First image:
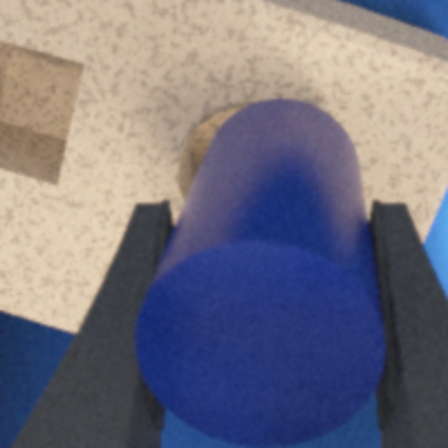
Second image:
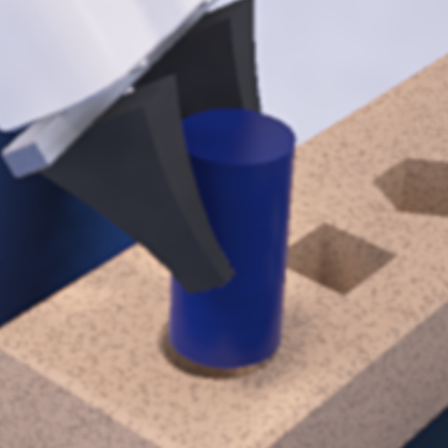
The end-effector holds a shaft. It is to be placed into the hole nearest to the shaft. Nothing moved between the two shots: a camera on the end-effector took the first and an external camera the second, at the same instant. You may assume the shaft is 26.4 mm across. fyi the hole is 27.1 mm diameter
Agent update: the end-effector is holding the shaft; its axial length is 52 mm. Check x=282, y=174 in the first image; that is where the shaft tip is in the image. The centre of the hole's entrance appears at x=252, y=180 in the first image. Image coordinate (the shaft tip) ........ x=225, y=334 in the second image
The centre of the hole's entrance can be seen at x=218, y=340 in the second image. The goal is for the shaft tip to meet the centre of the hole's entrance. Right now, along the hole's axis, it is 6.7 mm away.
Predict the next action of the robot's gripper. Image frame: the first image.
Tilt the shaft's tail end 4° to the right, pivoting on its leading end. Move the shaft 5.1 mm to the left and 3.9 mm away from the viewer. Then guide it straight in.

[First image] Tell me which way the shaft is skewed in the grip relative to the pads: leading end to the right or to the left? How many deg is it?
3° right
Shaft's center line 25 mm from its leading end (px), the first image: x=273, y=239
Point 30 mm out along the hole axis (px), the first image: x=247, y=259
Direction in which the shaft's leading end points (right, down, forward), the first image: [0.06, -0.37, 0.93]
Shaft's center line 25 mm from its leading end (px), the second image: x=229, y=243
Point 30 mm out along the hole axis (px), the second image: x=219, y=237
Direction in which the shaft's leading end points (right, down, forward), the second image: [-0.03, 0.88, 0.48]
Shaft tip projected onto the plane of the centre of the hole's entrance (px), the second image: x=224, y=357
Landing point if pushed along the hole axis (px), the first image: x=281, y=160

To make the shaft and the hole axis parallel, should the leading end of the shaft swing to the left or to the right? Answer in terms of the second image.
Right

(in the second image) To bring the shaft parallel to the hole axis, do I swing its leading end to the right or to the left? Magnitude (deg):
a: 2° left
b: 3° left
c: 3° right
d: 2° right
d

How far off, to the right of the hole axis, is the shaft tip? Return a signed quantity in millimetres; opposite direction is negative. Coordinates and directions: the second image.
1.5
